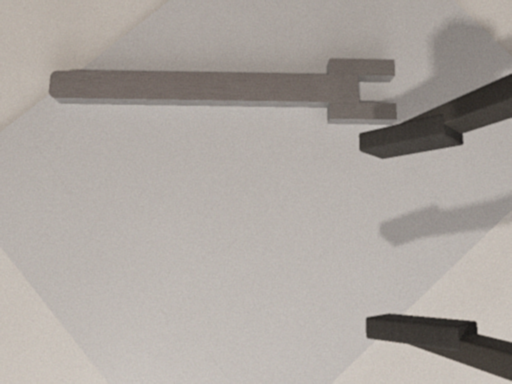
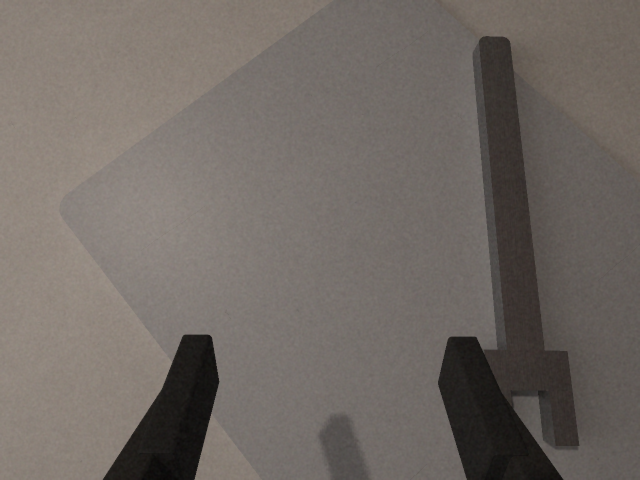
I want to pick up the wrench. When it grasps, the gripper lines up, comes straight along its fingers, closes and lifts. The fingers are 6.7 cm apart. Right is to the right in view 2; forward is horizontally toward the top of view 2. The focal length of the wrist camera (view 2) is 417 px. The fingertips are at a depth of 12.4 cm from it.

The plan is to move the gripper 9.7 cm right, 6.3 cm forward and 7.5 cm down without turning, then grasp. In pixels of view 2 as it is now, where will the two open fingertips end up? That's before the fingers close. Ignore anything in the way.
(448, 226) and (579, 227)

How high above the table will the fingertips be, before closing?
1.5 cm

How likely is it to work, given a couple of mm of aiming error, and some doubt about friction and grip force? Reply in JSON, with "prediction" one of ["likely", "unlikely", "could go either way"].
{"prediction": "could go either way"}
